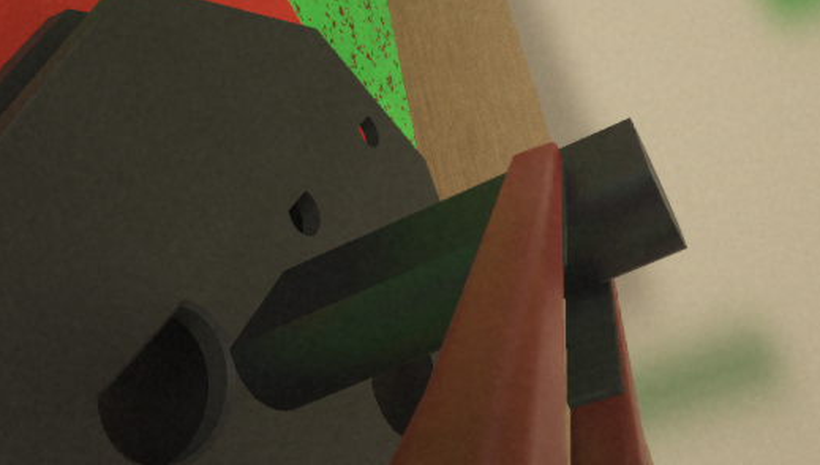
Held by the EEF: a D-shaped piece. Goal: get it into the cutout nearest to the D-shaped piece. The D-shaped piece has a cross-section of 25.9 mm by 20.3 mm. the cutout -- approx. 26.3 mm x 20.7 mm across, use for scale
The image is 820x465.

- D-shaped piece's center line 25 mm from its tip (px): [399, 285]
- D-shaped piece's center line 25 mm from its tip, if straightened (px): [401, 290]
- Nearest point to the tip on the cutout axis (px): [248, 350]
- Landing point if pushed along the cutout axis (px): [213, 361]
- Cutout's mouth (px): [174, 378]
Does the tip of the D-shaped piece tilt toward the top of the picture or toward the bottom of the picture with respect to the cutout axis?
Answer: Down
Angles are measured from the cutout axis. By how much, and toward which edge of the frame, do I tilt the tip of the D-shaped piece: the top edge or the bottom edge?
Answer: 2° toward the top edge
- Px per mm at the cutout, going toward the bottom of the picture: 6.0
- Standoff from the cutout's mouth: 15.1 mm
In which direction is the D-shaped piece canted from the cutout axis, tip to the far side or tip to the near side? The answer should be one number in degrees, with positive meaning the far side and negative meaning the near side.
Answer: 0
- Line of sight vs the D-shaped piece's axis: 53°
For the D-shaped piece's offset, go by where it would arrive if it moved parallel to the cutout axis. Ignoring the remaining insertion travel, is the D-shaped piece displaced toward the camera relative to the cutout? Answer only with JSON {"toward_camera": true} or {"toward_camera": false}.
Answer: {"toward_camera": false}
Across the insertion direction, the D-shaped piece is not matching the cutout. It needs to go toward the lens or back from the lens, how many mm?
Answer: Toward the lens, 9.0 mm.
